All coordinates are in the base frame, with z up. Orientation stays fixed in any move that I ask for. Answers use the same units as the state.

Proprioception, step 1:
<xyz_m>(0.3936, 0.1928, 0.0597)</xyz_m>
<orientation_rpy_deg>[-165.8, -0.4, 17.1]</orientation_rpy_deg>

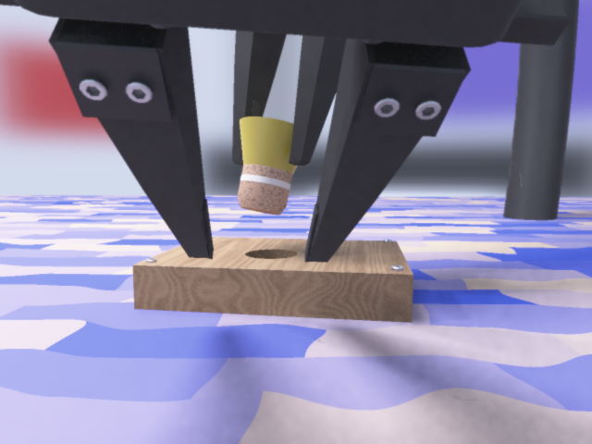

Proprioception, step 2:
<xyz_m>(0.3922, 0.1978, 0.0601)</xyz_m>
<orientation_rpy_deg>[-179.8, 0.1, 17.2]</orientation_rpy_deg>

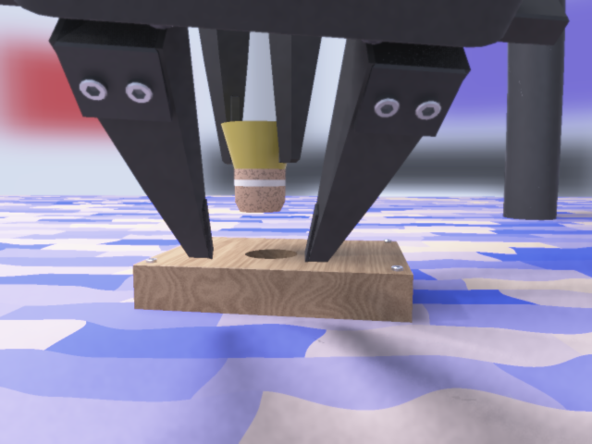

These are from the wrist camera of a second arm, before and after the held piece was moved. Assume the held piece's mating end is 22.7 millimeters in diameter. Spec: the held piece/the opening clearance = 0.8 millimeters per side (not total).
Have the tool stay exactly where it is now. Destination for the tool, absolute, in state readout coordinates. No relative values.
(0.3922, 0.1978, 0.0601)
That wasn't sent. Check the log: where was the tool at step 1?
(0.3936, 0.1928, 0.0597)
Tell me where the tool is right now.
(0.3922, 0.1978, 0.0601)
